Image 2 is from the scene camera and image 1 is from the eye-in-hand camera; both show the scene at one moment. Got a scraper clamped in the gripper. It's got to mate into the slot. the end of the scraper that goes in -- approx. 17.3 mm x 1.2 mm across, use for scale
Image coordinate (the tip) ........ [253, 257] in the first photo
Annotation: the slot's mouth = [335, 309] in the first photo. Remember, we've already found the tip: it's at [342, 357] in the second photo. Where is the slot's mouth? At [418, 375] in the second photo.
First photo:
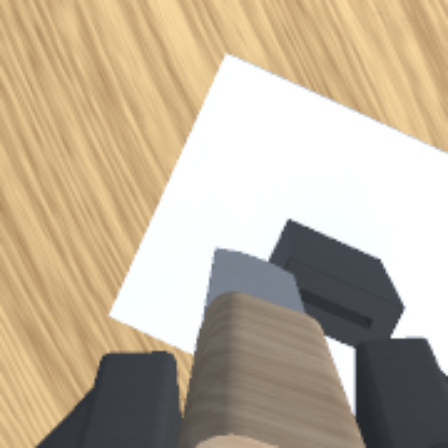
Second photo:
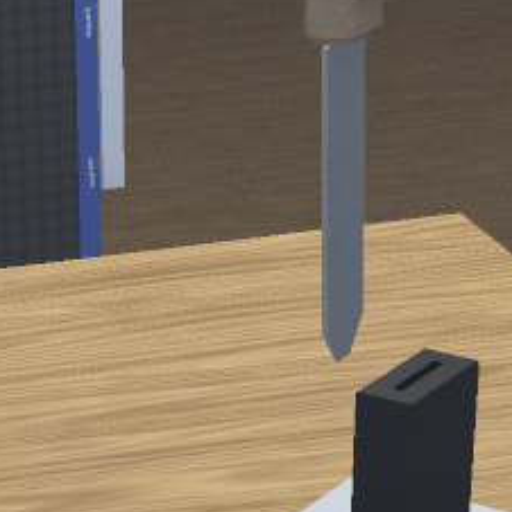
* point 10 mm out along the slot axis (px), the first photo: [337, 320]
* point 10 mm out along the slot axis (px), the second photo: [420, 334]
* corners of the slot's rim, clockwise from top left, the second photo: [391, 388], [433, 360], [444, 362], [402, 391]
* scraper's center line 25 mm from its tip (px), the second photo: [343, 245]
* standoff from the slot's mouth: 11.4 mm
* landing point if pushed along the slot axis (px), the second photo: [341, 405]
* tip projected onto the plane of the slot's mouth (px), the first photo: [254, 247]

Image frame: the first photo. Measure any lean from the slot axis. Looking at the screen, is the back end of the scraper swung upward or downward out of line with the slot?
upward

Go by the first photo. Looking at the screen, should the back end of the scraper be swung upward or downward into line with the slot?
downward

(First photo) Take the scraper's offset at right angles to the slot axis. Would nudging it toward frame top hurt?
Yes

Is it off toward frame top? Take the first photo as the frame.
Yes

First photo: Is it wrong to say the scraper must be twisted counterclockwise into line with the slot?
Yes

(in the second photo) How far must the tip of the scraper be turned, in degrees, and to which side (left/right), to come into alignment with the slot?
1.8 degrees, left

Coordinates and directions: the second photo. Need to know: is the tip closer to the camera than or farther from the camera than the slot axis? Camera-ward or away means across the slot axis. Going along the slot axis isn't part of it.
closer

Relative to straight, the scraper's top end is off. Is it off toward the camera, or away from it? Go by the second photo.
away

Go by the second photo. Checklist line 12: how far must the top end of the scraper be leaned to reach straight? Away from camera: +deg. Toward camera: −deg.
-2.9°
